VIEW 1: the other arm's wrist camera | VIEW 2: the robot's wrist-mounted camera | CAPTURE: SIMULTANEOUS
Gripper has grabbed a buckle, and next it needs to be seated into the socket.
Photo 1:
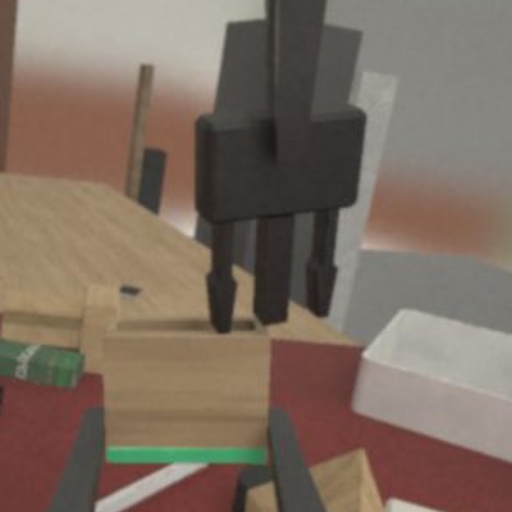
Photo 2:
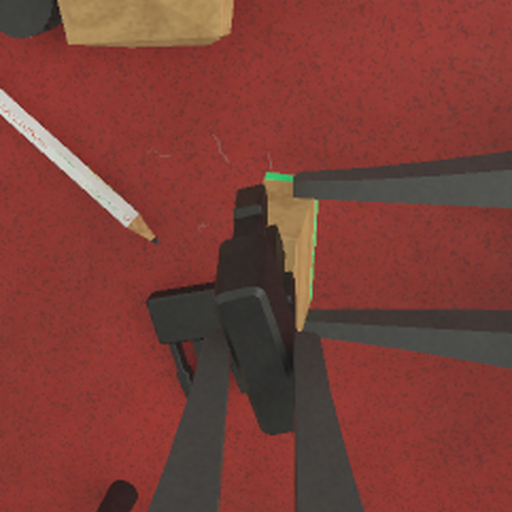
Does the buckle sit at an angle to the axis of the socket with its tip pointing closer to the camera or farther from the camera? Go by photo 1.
Farther
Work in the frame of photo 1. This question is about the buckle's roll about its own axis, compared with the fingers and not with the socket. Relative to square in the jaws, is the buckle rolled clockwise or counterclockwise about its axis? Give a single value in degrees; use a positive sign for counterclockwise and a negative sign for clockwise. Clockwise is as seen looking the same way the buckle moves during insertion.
17
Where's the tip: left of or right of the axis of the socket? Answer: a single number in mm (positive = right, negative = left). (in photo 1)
16.7
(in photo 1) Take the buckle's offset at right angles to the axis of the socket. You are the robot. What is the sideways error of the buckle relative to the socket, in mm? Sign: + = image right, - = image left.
+16.7 mm
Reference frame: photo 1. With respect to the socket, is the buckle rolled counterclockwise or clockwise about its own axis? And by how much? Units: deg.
Counterclockwise, 17 degrees
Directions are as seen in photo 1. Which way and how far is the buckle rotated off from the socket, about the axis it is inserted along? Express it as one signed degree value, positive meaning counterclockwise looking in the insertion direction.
+17°
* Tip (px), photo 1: [269, 319]
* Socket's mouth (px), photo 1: [186, 325]
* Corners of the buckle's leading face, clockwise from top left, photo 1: [209, 321], [316, 304], [329, 317], [218, 335]
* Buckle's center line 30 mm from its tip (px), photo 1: [278, 173]
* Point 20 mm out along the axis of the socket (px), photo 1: [186, 227]
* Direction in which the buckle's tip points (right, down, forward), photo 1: [0.02, 0.88, 0.47]
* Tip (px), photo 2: [266, 236]
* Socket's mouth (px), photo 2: [266, 301]
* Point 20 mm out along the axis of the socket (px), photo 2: [245, 360]
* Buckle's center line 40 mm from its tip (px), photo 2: [263, 364]
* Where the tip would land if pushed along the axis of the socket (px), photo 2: [268, 233]
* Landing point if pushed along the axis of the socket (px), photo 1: [269, 325]
